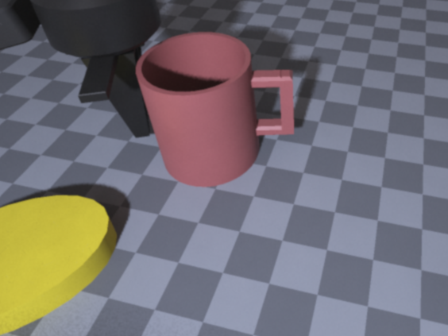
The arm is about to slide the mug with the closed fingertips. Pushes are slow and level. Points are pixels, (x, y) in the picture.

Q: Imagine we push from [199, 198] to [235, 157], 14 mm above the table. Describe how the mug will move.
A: It slides, and turns counterclockwise by about 20° (seen from above).
